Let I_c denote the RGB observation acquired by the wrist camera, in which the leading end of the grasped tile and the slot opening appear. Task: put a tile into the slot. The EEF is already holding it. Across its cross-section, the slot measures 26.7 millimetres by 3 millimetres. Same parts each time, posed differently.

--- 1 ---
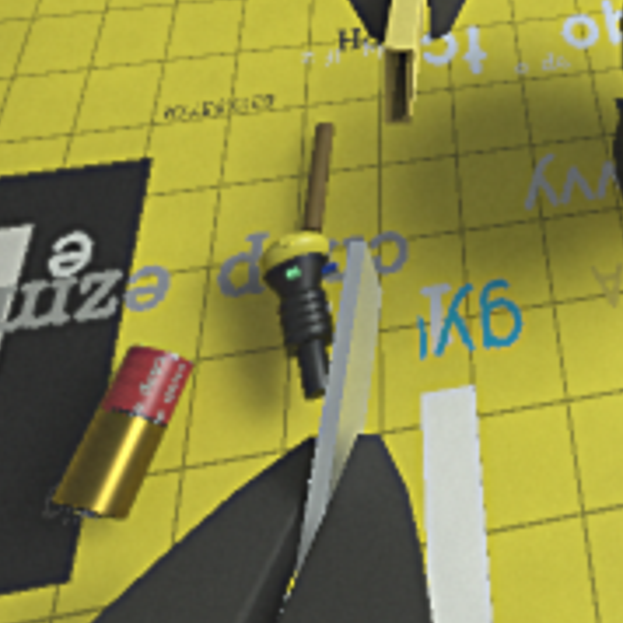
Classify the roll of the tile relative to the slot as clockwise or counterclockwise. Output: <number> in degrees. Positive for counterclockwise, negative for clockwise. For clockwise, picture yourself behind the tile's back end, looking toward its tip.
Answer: 6

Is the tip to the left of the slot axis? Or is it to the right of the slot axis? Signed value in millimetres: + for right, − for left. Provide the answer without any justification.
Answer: -0.8

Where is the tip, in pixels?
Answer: (367, 267)

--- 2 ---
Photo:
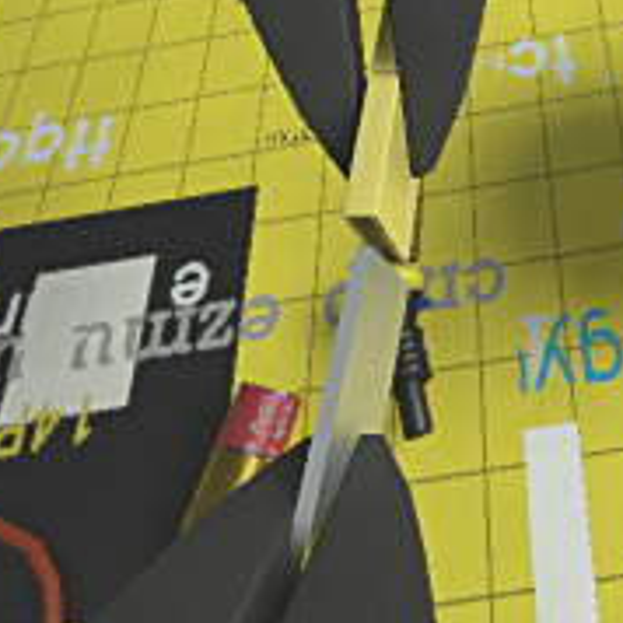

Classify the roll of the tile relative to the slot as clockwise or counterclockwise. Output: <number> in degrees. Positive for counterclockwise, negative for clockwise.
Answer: 3

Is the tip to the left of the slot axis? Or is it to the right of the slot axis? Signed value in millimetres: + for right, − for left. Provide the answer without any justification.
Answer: 2.0

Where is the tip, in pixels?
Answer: (385, 265)

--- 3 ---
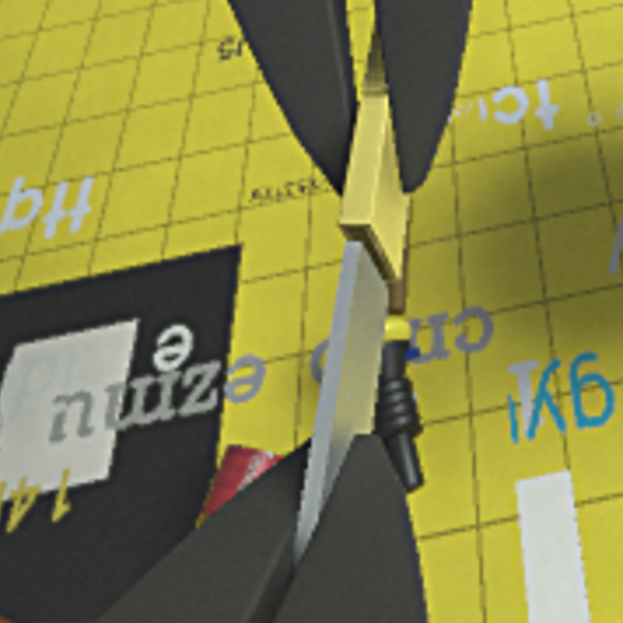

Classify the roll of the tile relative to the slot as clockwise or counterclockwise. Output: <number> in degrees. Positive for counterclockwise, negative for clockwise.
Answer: 0

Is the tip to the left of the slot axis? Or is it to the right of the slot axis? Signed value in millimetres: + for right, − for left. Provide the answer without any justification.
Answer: 0.0

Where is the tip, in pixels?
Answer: (369, 267)

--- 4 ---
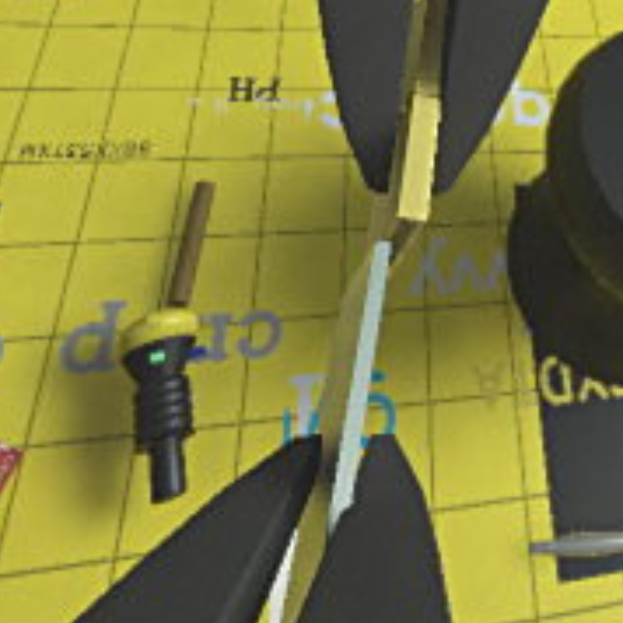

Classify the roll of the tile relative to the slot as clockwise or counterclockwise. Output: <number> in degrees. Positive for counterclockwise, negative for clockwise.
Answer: -1

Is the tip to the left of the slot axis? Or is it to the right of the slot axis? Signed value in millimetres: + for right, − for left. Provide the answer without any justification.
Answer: -4.3

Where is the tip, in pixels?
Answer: (365, 270)

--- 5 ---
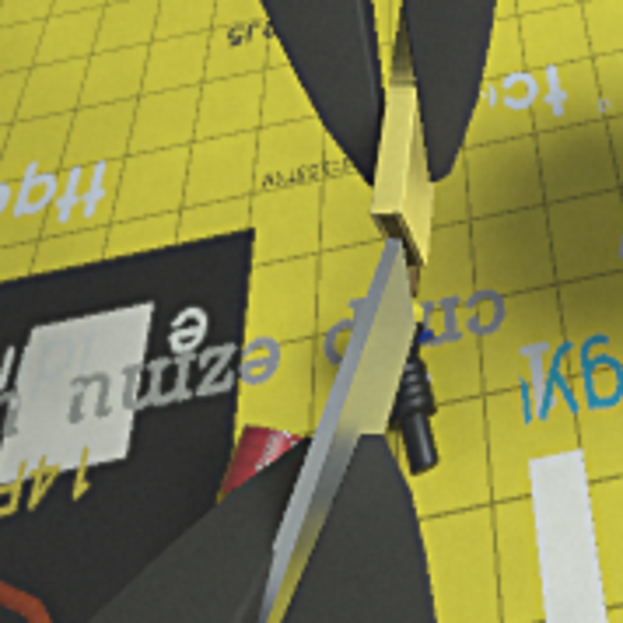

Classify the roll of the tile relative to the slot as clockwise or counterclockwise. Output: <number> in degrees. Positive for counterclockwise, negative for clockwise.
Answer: 0

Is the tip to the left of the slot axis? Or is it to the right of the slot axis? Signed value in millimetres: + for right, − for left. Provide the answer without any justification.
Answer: 1.4

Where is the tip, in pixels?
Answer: (402, 283)

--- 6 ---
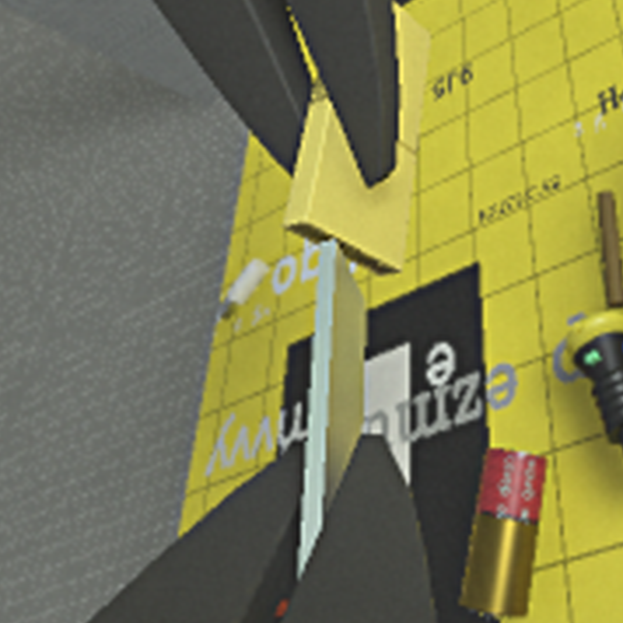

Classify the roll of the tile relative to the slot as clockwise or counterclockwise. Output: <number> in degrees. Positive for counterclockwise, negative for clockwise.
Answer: -25

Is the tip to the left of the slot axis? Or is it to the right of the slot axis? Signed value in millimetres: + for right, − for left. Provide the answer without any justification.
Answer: 0.4

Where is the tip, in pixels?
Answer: (344, 272)

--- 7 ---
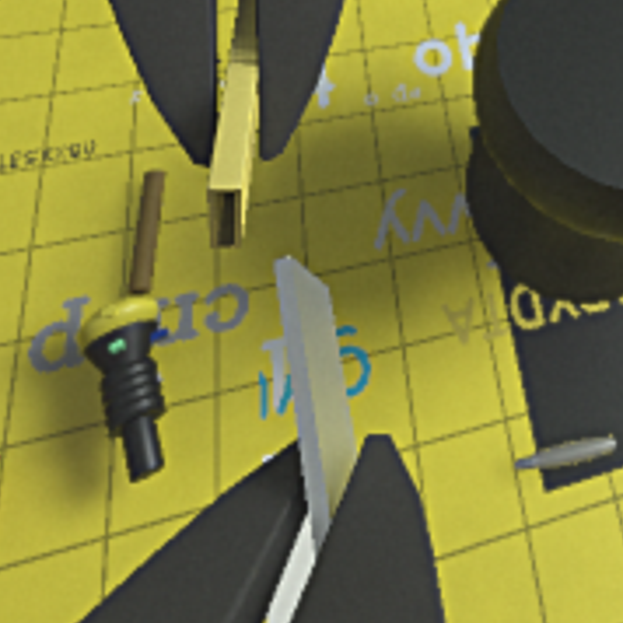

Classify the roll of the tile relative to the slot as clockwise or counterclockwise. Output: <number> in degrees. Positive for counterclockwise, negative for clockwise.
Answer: 18

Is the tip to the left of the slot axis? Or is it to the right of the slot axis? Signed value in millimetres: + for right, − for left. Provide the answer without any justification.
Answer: 14.2

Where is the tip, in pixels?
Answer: (303, 274)

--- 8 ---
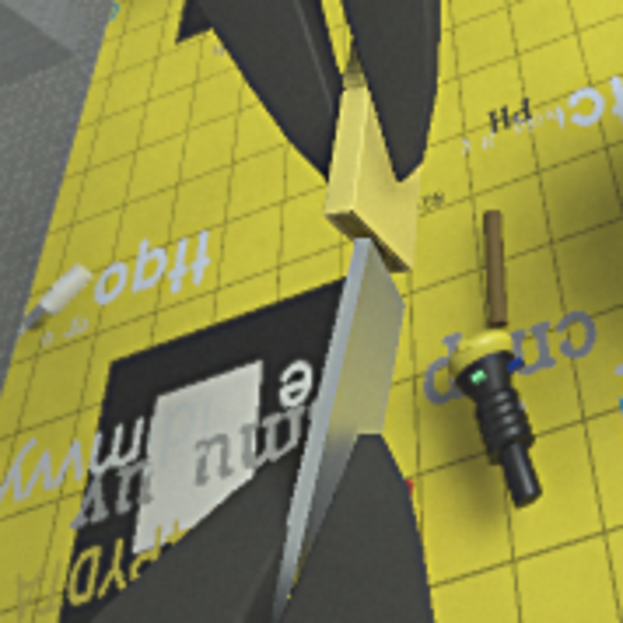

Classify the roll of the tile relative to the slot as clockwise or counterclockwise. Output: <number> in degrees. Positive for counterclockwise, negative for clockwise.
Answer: -7

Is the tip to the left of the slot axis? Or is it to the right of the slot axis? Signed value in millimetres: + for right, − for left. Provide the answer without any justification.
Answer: 2.5

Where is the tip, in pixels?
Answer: (382, 272)
